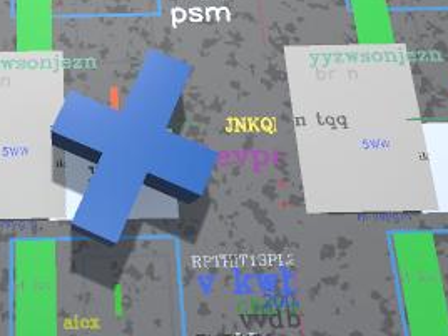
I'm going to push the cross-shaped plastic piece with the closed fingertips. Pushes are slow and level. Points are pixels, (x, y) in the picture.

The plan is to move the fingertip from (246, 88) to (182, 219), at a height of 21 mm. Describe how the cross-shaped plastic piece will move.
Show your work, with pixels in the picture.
In the picture, it goes mostly down.
The center of mass is at (130, 148).
The push's line passes right of the center of mass.
Pushing down, right of the center of mass, turns it clockwise.
Answer: It slides, and turns clockwise by about 45° (seen from above).
